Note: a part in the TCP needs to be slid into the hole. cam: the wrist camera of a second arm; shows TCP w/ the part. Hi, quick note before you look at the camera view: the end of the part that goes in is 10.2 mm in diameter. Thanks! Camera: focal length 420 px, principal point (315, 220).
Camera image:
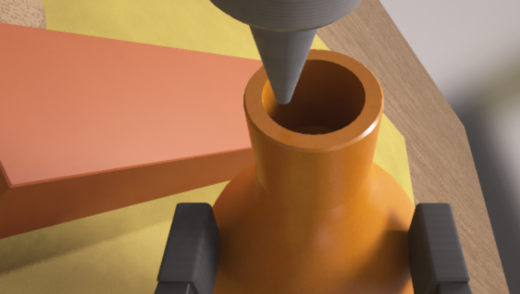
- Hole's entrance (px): (313, 94)
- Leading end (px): (283, 98)
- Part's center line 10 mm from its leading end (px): (283, 34)
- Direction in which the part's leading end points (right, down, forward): [-0.07, 0.52, 0.85]
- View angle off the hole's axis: 46°
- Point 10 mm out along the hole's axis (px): (313, 38)
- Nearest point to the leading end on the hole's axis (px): (313, 75)
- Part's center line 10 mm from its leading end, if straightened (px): (277, 36)
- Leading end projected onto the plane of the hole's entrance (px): (284, 118)

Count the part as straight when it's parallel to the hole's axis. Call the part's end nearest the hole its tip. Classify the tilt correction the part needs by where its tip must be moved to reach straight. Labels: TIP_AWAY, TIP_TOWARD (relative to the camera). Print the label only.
TIP_AWAY

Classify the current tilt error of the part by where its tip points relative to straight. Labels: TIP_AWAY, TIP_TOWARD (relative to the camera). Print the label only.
TIP_TOWARD

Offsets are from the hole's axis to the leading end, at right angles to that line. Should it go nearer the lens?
No
